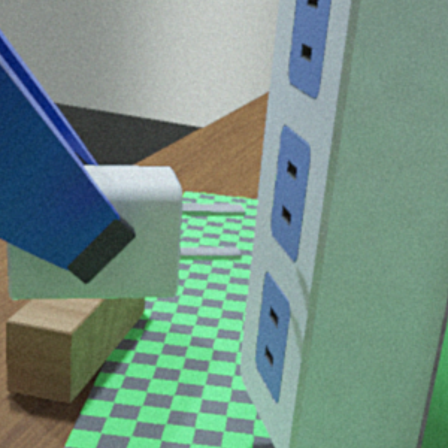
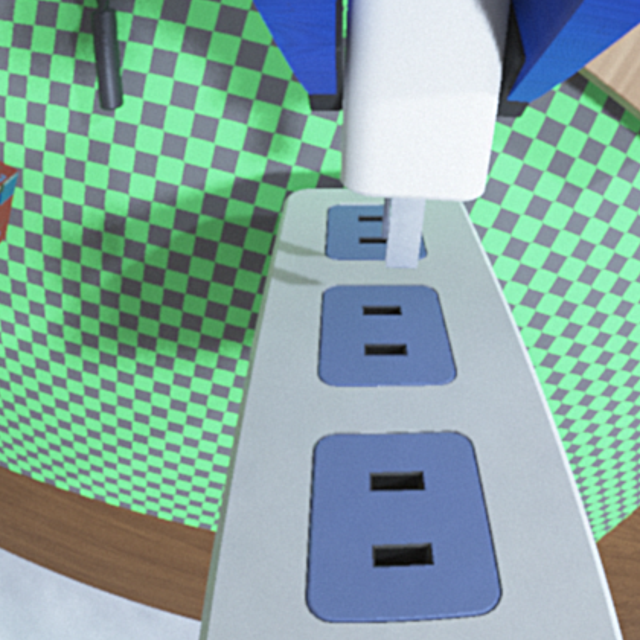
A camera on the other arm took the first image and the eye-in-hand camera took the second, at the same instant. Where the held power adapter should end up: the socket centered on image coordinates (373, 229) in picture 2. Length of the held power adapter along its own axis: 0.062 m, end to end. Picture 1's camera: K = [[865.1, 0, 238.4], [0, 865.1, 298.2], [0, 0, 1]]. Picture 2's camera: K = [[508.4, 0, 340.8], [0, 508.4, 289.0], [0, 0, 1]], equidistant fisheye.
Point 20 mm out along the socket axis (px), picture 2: (375, 161)
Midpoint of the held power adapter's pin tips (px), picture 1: (242, 232)
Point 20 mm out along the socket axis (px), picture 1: (204, 338)

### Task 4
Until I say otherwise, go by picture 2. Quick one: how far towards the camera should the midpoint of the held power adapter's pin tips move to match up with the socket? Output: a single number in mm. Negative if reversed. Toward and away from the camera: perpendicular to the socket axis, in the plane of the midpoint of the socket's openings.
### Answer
-30.5

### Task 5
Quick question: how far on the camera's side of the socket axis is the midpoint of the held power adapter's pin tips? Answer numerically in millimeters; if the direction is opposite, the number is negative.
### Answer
30.5
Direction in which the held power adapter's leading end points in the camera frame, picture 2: [-0.04, 0.83, 0.55]
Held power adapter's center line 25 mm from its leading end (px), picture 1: (151, 231)

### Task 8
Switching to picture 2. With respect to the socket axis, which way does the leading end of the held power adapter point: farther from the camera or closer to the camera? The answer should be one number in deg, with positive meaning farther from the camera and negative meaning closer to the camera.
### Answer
-1
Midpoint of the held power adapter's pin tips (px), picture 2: (397, 251)

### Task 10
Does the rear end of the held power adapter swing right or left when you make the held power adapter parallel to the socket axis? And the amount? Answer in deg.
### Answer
Left, 2°

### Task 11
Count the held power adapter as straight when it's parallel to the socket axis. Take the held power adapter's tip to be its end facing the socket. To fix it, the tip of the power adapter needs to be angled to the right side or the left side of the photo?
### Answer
It needs to be angled to the right side.
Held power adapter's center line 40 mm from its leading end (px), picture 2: (415, 62)
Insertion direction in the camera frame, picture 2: [0.01, 0.82, 0.57]
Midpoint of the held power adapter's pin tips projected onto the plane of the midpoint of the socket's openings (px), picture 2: (395, 294)
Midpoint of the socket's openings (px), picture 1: (271, 336)
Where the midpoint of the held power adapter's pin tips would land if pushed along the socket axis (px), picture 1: (280, 232)

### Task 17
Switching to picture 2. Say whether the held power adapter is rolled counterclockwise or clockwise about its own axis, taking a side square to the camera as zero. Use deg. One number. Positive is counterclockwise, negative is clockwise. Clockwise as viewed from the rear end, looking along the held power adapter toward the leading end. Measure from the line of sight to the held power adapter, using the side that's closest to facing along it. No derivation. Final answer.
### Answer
8

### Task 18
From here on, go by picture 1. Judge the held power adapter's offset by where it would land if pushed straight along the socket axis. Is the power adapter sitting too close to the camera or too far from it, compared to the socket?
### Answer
Too close

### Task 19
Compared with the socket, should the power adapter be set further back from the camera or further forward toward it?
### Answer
Further back
